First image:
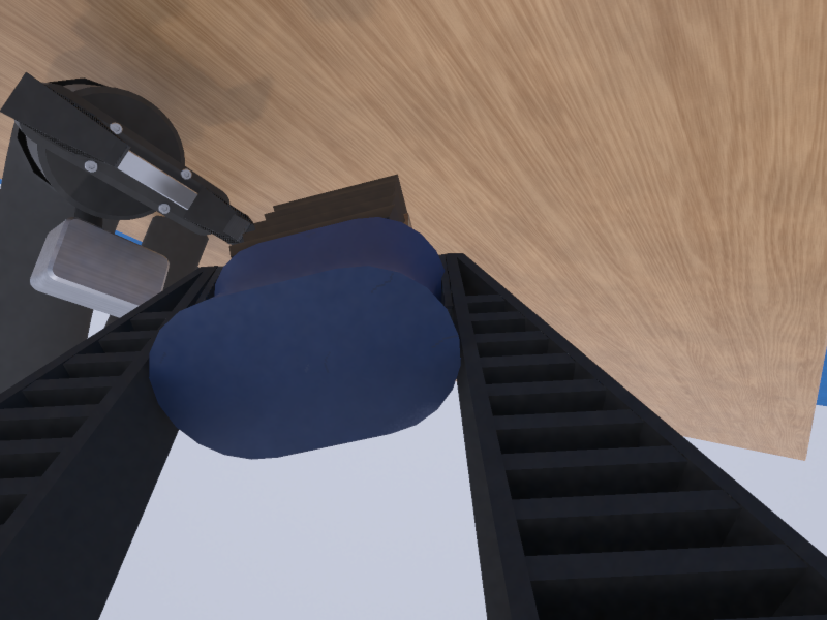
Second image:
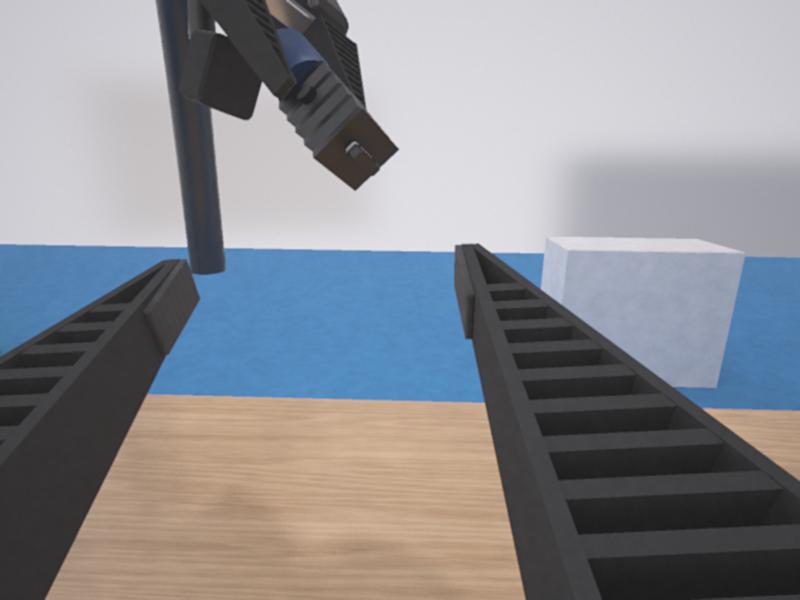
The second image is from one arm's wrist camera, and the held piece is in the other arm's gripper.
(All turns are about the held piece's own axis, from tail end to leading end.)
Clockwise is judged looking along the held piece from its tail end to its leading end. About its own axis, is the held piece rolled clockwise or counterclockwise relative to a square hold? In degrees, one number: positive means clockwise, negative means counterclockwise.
-11

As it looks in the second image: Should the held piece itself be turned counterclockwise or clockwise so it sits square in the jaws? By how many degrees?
11° counterclockwise

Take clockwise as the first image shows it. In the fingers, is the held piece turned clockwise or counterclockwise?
Counterclockwise

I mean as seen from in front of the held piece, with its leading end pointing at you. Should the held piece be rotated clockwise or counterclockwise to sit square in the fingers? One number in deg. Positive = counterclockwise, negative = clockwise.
+11
